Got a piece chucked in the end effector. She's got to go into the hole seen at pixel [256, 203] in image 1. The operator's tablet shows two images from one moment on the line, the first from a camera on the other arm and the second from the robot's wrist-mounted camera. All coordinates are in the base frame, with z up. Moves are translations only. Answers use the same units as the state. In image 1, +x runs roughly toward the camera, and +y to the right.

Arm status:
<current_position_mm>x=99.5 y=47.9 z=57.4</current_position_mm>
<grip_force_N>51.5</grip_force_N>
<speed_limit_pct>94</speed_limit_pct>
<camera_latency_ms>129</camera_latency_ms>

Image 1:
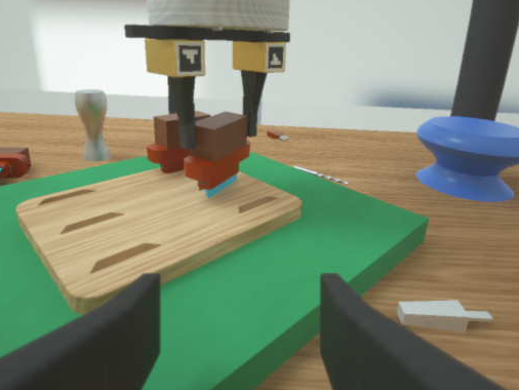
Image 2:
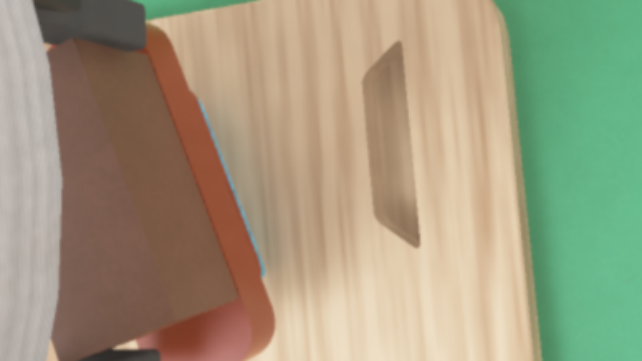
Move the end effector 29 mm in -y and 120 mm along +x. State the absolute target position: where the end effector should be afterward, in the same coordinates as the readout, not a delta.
x=219.5 y=18.9 z=57.4
